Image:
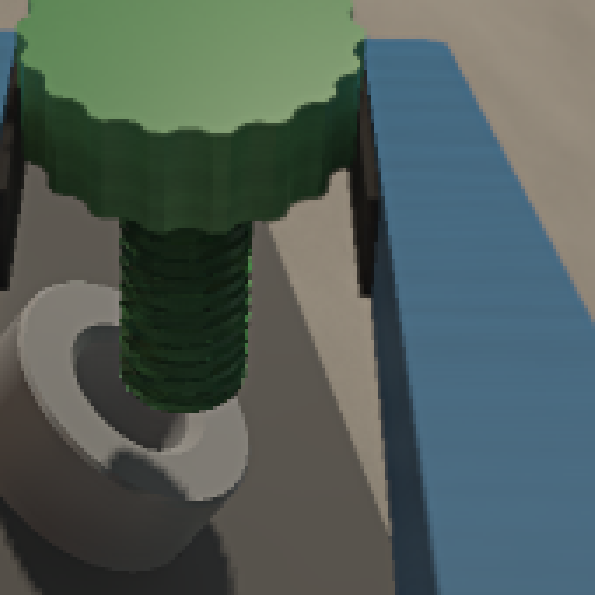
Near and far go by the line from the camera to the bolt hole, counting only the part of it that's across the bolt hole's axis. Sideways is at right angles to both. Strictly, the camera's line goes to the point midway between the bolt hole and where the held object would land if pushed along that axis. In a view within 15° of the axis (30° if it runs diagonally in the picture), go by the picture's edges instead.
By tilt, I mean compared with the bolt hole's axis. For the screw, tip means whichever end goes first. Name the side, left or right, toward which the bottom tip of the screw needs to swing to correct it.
left
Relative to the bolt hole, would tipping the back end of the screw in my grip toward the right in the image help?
Yes
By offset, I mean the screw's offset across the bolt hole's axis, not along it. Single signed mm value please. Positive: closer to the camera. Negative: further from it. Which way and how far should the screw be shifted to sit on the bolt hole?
-5.0
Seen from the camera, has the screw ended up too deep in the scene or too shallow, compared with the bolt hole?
Too shallow
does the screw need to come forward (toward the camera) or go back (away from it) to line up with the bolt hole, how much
back, 5.0 mm
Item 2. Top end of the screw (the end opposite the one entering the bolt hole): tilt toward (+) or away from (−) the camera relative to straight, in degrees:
17°
